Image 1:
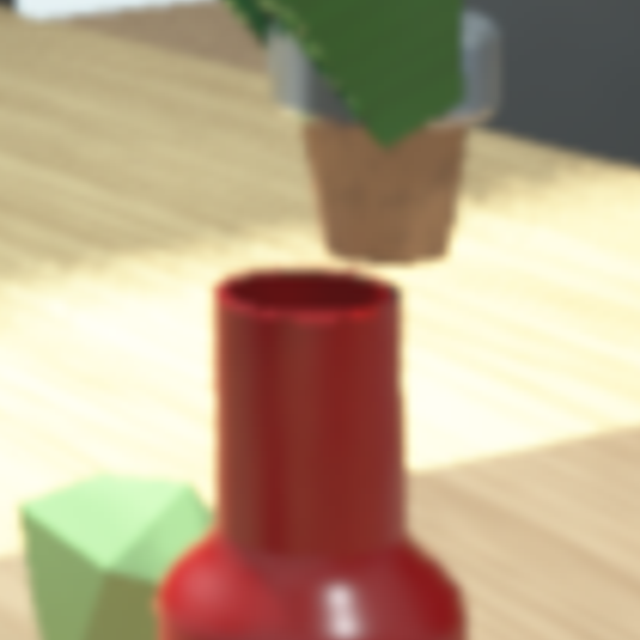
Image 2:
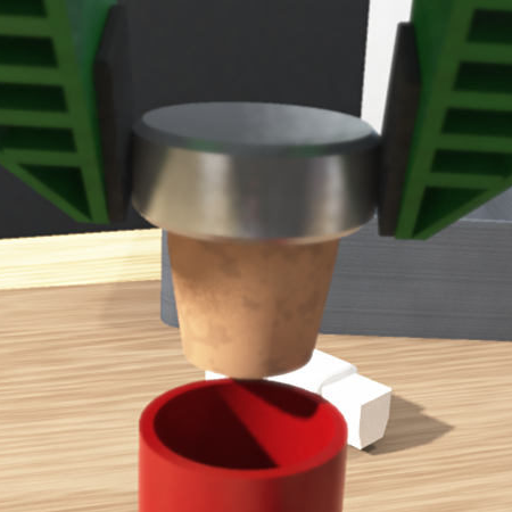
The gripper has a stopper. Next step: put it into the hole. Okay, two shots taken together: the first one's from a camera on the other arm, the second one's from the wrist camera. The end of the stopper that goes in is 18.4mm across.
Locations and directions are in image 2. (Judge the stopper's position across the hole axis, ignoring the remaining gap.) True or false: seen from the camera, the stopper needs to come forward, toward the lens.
True
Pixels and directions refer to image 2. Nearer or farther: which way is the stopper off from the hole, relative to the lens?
Farther
